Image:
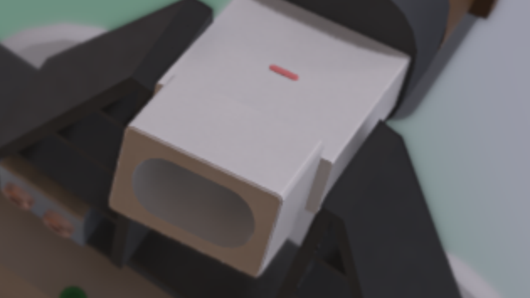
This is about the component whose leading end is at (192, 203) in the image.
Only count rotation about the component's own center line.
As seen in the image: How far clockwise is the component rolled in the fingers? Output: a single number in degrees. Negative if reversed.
-10.5

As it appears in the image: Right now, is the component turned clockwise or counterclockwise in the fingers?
Counterclockwise

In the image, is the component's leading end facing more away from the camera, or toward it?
Toward

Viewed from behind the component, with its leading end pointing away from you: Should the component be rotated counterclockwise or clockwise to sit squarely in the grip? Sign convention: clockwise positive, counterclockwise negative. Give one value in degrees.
-10.5
